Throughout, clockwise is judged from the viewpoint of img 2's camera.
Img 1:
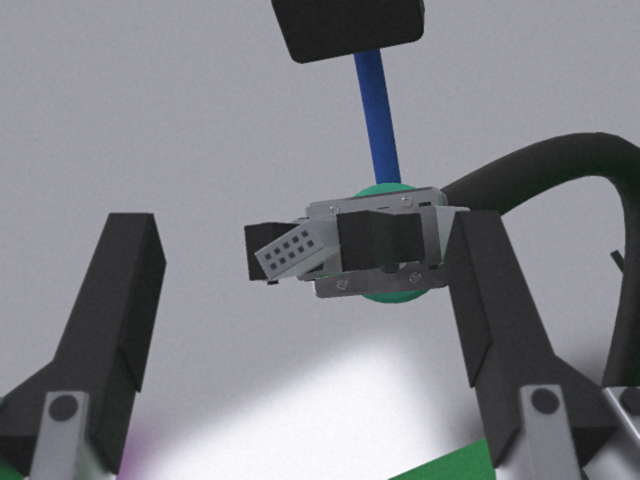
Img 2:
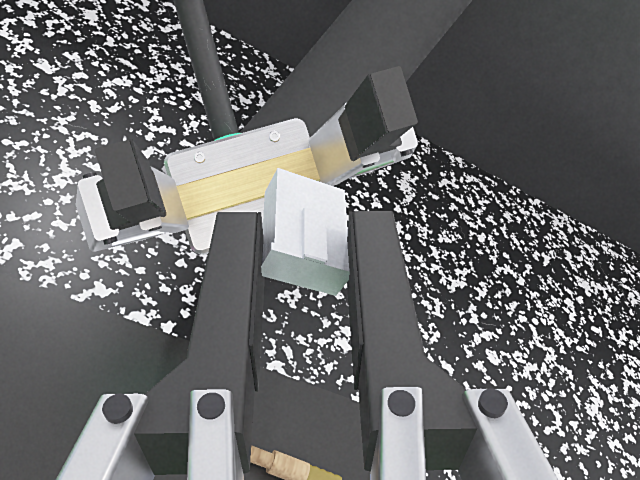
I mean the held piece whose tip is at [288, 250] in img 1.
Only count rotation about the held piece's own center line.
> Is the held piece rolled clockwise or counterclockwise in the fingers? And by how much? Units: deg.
Clockwise, 24°
